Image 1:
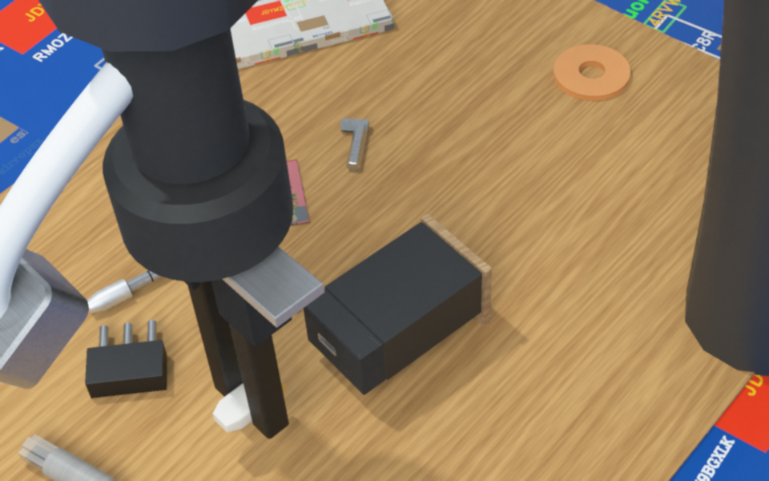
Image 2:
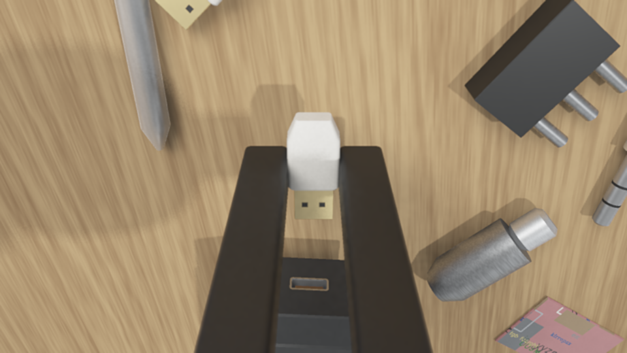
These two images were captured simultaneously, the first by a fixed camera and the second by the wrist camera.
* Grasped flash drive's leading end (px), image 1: (277,378)
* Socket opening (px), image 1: (327,344)
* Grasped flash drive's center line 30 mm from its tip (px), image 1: (227,417)
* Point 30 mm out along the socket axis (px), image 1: (276,379)
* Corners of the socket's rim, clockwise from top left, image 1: (318,333), (334,349), (335,355), (319,339)
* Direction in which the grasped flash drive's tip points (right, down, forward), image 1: [0.73, -0.54, 0.42]
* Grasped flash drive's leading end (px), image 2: (313,215)
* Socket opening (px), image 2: (309,284)
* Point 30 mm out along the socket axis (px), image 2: (313,213)
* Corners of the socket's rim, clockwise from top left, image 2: (291,278), (326,280), (326,289), (291,287)
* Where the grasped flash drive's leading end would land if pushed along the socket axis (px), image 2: (309,283)
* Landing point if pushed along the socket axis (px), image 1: (327,344)
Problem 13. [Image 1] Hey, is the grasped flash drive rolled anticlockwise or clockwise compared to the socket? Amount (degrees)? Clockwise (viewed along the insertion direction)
Anticlockwise, 1°
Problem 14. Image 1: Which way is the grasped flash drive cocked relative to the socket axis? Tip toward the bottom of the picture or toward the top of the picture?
Up
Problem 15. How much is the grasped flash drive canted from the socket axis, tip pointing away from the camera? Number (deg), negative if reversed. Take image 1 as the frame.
2
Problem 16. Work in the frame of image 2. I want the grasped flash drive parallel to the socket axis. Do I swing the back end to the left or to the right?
Right
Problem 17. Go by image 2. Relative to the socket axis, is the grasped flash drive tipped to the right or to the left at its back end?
Left
